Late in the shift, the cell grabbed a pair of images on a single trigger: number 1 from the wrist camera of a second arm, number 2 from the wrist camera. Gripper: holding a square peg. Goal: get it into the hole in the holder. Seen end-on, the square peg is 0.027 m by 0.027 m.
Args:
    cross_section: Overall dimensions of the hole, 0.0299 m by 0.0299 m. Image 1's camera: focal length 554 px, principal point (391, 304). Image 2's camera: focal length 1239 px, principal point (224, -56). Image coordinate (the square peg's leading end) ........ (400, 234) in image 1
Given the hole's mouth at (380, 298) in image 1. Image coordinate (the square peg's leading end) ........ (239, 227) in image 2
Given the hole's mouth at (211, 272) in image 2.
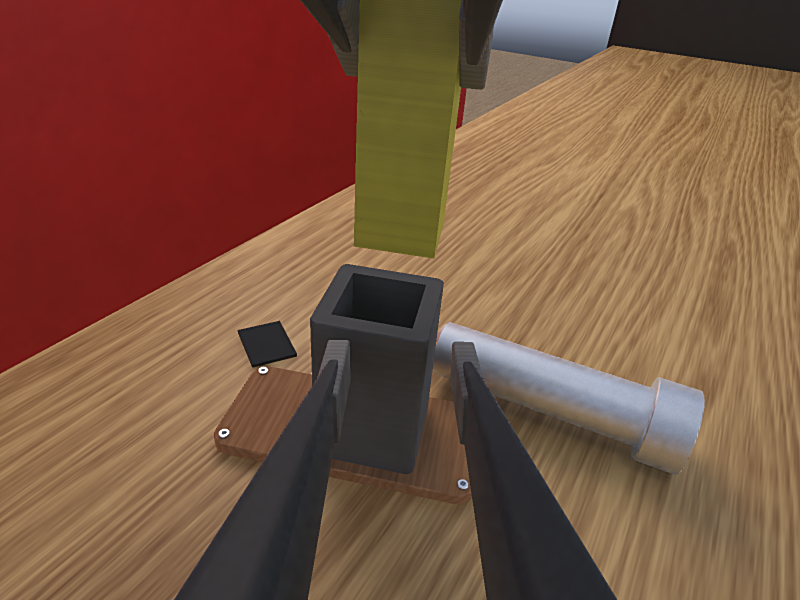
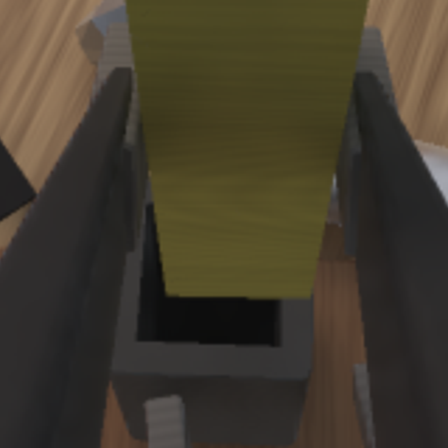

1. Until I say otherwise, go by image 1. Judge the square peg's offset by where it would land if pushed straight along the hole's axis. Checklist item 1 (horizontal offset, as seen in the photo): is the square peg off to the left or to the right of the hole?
Right
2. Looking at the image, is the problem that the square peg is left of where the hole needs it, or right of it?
It's right of it.
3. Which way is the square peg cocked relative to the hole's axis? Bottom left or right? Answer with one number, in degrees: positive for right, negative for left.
0
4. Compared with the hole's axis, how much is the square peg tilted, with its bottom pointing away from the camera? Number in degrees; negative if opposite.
0
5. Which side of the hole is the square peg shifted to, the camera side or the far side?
The camera side, 0.9 mm.
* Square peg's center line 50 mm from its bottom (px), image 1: (412, 83)
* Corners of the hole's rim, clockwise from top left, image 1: (353, 272), (426, 284), (412, 328), (330, 314)
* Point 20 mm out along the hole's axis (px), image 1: (383, 252)
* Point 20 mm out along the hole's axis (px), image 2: (210, 241)
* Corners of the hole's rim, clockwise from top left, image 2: (146, 202), (283, 207), (280, 346), (135, 341)
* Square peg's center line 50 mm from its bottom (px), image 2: (242, 120)
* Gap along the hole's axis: 28.2 mm
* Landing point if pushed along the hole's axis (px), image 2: (238, 272)
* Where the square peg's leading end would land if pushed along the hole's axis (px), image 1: (396, 301)
